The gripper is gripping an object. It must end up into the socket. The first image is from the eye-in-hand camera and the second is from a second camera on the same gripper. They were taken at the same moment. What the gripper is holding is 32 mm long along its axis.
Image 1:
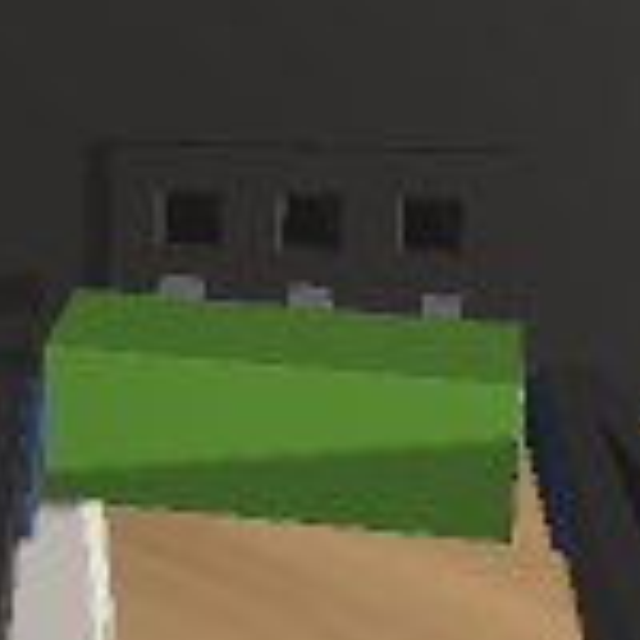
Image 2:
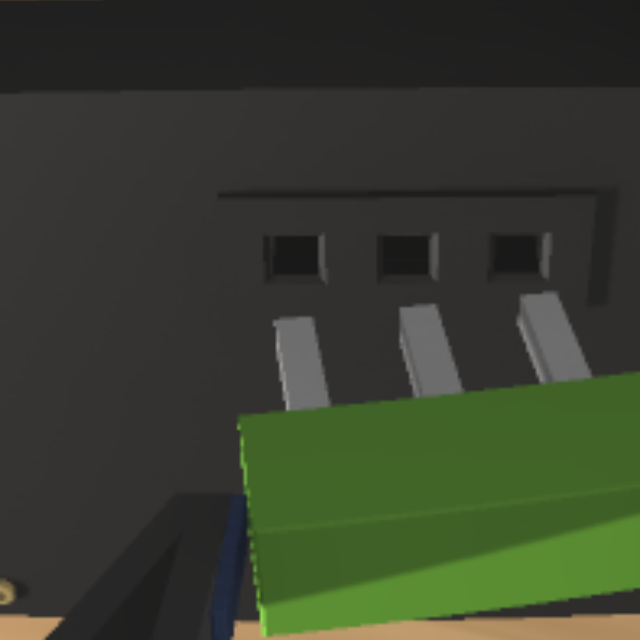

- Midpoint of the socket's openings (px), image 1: [309, 224]
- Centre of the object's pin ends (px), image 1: [310, 304]
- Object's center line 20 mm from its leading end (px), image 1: [290, 385]
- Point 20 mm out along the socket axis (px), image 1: [322, 293]
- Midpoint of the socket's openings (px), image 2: [407, 258]
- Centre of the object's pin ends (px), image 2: [417, 320]
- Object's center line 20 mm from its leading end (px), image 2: [457, 459]
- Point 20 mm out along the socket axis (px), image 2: [412, 378]
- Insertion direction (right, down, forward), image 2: [-0.02, -0.53, 0.85]
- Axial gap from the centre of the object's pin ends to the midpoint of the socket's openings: 14.8 mm
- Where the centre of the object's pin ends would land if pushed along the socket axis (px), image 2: [412, 235]
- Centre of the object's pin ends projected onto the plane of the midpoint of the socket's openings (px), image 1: [302, 252]
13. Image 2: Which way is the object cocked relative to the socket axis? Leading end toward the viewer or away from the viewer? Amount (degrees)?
0.8° toward
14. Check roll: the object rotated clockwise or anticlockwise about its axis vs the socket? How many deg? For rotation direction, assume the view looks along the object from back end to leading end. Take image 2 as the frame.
0.0°
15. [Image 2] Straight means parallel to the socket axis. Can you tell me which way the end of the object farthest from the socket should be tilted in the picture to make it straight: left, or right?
Left
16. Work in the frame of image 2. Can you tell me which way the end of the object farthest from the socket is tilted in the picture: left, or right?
Right
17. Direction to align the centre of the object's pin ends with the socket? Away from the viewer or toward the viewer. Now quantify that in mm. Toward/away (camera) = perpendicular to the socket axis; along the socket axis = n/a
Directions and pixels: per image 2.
3.0 mm away
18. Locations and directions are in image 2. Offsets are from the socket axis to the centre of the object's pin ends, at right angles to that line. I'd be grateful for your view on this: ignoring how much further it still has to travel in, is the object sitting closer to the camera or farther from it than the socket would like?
closer
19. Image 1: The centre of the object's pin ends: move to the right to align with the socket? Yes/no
Yes
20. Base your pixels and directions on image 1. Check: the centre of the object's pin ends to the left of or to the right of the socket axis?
Left
